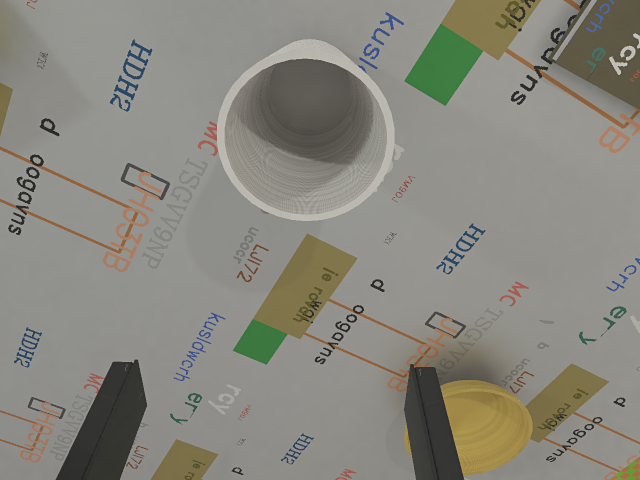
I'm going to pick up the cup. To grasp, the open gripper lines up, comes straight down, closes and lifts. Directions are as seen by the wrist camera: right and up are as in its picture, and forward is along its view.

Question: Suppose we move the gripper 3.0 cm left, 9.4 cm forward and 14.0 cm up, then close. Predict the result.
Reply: The fingers miss it, and close on air.

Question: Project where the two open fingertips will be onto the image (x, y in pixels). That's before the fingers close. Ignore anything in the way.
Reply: (144, 1) and (301, 4)
